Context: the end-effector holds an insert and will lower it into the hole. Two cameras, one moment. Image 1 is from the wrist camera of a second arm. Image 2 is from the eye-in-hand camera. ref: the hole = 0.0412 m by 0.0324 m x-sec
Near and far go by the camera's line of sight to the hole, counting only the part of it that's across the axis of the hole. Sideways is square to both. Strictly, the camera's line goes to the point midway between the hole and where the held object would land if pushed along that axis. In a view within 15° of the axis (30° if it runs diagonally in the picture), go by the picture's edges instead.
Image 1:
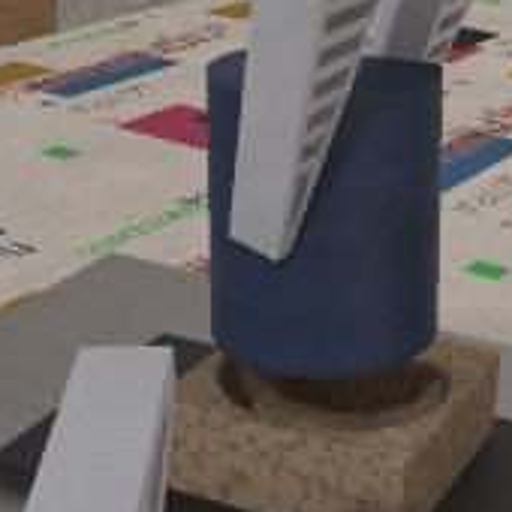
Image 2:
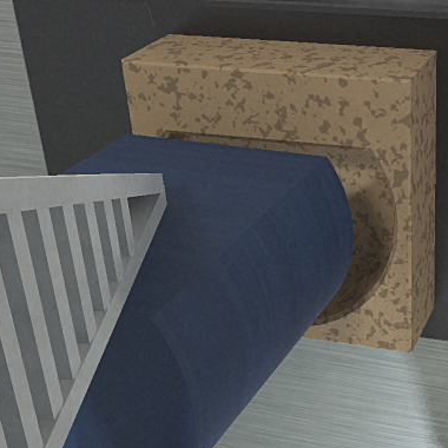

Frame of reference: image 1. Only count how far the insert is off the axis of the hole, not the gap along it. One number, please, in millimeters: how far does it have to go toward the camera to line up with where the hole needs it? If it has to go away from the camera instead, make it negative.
+3.6 mm
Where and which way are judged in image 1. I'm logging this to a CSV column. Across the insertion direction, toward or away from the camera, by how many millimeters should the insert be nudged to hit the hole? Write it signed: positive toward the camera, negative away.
3.6
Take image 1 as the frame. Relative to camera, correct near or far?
Near
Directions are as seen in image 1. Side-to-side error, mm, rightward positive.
-2.4 mm
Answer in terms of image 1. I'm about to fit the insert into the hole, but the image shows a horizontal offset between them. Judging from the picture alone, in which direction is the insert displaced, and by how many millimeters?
Left, 2.4 mm.
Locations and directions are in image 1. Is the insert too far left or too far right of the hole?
left
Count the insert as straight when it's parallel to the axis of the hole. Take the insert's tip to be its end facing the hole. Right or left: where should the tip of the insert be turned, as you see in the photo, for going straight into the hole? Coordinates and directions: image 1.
left
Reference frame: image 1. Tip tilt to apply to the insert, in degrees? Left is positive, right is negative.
+3°
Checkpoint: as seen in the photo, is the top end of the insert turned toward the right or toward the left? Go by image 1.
left
